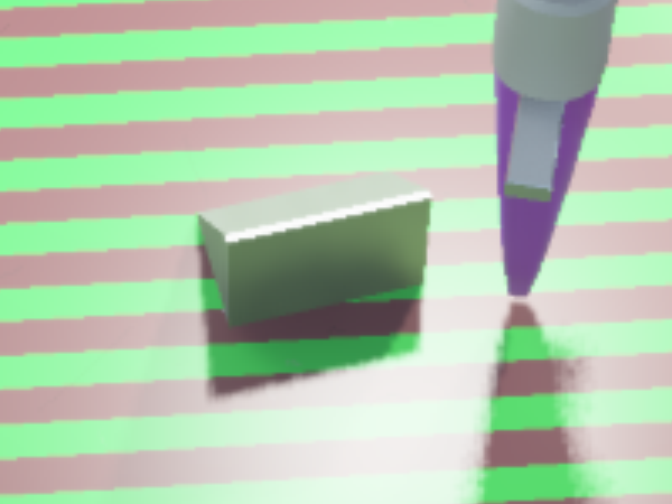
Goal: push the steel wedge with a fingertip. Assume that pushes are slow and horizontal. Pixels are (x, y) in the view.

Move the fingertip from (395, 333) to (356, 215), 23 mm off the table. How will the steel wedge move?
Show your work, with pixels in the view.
In the view, it goes mostly up.
The center of mass is at (315, 237). Projected to the push's height, it's at (316, 219).
The push's line passes right of the center of mass.
Pushing up, right of the center of mass, turns it counterclockwise.
Answer: It slides, and turns counterclockwise by about 35° (seen from above).
